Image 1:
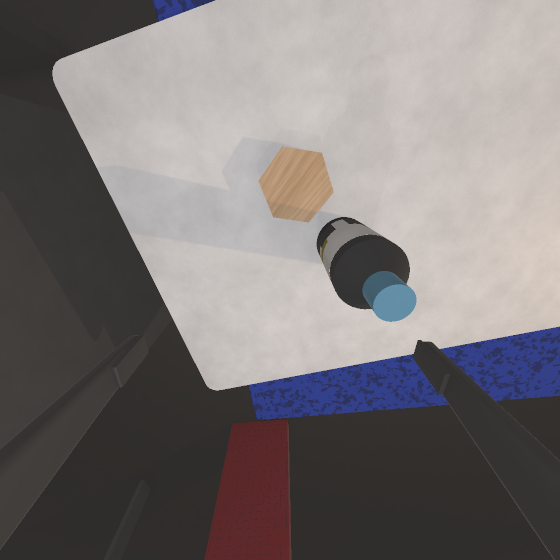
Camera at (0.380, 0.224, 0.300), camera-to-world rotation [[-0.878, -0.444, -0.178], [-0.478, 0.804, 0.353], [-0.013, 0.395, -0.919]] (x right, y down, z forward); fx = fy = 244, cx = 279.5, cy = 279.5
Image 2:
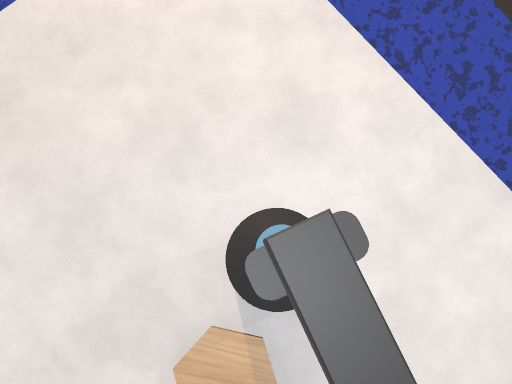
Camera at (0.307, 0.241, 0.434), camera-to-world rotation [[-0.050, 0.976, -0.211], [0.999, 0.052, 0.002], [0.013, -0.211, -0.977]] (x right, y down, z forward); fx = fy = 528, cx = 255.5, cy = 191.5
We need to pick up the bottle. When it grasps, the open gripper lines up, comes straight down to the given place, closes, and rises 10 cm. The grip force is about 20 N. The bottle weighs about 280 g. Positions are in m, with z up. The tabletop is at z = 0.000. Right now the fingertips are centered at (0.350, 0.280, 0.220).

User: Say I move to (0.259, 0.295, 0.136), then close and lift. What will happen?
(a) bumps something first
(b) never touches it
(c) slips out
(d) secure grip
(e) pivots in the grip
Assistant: b

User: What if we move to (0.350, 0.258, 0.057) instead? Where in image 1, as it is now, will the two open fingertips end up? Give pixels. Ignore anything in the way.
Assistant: (238, 223) and (347, 224)

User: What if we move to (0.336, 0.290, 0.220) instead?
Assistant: (171, 372) and (423, 378)
